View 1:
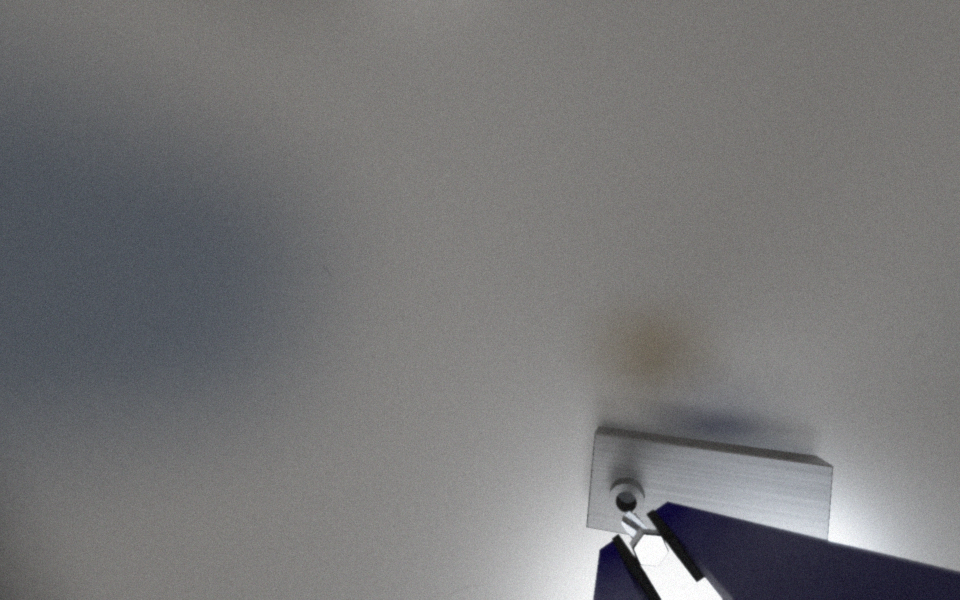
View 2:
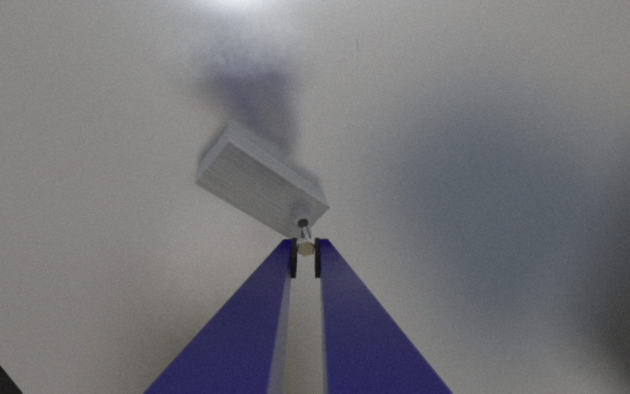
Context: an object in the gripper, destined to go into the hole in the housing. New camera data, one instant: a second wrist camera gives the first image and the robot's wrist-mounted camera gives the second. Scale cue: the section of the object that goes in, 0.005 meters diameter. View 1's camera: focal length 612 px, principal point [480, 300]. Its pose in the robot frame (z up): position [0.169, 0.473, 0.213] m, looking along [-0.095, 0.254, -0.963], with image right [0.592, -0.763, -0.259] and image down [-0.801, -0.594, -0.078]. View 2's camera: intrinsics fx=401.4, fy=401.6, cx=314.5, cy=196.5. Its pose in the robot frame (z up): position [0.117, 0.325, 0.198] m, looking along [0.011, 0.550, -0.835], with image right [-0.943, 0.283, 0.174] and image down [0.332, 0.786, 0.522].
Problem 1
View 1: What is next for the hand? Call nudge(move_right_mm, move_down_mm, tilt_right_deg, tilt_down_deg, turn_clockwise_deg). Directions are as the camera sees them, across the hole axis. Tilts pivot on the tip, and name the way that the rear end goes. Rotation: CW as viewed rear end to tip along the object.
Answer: nudge(-1.4, -2.3, -15, -5, 0)
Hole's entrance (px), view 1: [626, 502]
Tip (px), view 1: [630, 520]
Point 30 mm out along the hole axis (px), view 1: [622, 531]
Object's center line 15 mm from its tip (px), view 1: [645, 541]
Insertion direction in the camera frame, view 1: [0.26, 0.08, 0.96]
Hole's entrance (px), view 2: [303, 223]
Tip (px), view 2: [306, 230]
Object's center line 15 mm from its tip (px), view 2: [305, 243]
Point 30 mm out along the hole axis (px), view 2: [312, 260]
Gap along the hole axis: 10 mm
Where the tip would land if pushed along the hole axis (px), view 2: [303, 219]
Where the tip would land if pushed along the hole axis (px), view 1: [631, 510]
